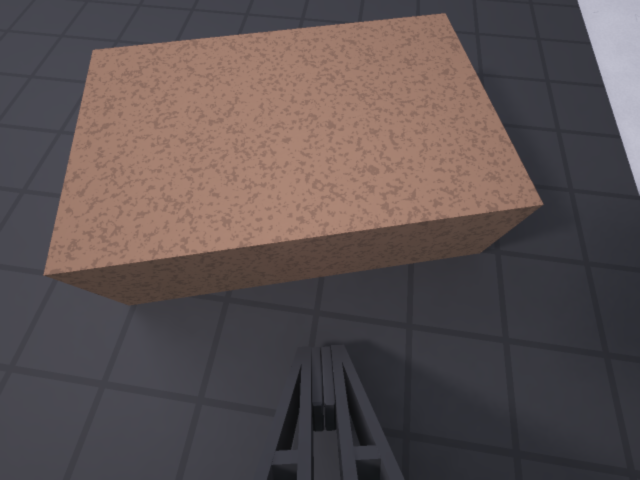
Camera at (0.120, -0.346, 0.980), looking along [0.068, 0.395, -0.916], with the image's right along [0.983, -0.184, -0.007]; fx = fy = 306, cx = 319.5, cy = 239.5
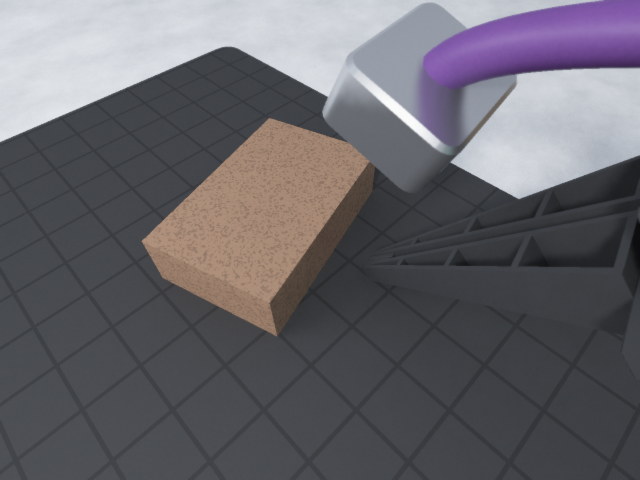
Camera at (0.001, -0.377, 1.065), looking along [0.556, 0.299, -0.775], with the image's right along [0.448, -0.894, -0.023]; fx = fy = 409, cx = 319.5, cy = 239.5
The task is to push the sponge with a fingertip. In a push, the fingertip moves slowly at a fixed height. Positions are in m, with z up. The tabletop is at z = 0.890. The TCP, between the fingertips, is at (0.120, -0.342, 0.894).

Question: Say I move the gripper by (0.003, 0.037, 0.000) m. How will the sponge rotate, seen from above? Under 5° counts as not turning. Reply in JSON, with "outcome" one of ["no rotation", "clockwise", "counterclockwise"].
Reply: {"outcome": "no rotation"}
